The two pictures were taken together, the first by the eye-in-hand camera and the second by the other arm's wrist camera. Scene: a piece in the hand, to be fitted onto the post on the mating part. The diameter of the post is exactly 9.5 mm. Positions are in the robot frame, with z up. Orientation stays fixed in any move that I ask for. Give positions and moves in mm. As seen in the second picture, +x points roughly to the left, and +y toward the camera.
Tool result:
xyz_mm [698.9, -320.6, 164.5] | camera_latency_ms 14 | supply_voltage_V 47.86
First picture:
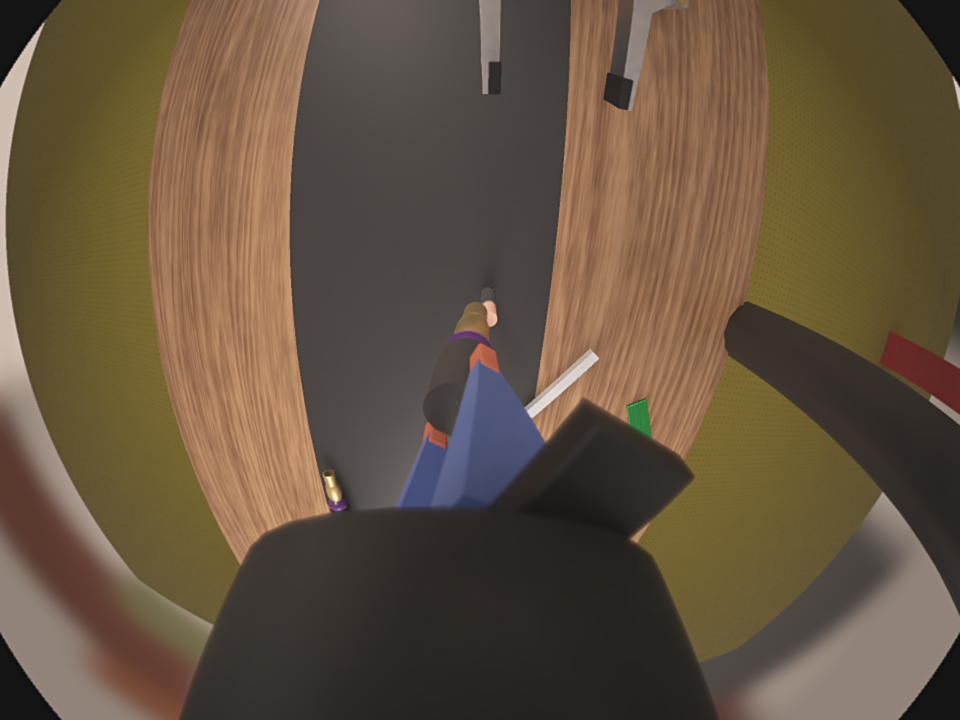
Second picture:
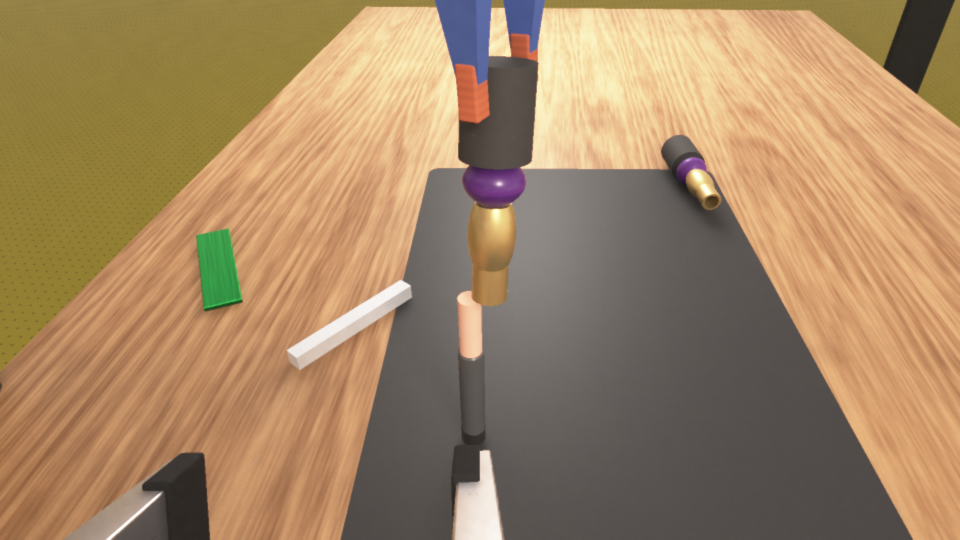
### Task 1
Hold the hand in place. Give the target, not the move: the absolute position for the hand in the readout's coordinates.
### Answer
[698.9, -320.6, 164.5]
